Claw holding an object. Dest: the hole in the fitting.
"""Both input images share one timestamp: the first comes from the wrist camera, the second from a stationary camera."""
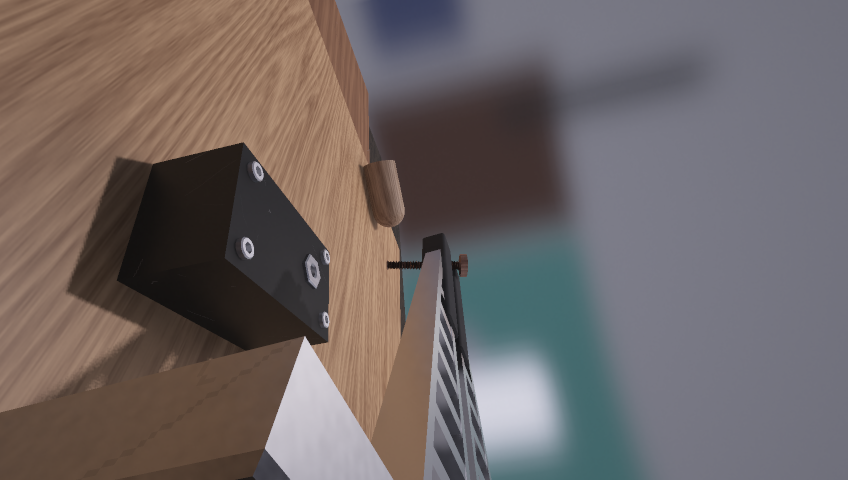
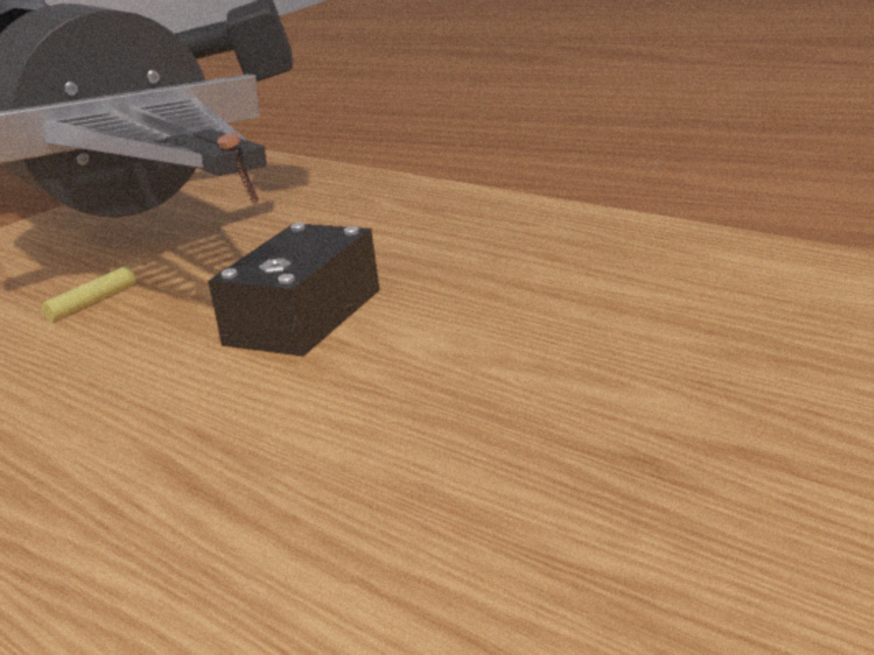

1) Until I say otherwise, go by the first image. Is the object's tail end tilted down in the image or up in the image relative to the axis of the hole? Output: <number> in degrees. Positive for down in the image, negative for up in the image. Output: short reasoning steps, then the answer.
Tip at x=386, y=265
20 mm back along its center line: x=451, y=265
If it were straight, that would be at x=450, y=252
The difference has a component of 13.0 px down in the image
At about 3.24 px/mm, that's 13.0 / 3.24 = 4.0 mm
Its tail end leans asin(4.0 / 20) = 12° that way, so its tip points up in the image
=> +12

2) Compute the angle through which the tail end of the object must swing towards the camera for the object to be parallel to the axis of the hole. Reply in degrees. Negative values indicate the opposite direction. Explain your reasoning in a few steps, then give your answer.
If it were straight, the object would be seen about 78° from end-on
It's seen about 87° from end-on
Its tail end leans 87 - 78 = 9° farther from the camera, so its tip points closer to the camera
=> +9
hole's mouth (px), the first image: x=313, y=270
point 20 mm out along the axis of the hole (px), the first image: x=374, y=258
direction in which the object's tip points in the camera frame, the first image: [-1.00, -0.01, -0.04]
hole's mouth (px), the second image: x=275, y=263
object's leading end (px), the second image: x=255, y=202
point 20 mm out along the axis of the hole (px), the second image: x=265, y=209
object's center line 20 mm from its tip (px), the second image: x=233, y=150
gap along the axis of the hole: 23.3 mm
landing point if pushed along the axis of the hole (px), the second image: x=267, y=265
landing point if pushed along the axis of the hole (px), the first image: x=315, y=279
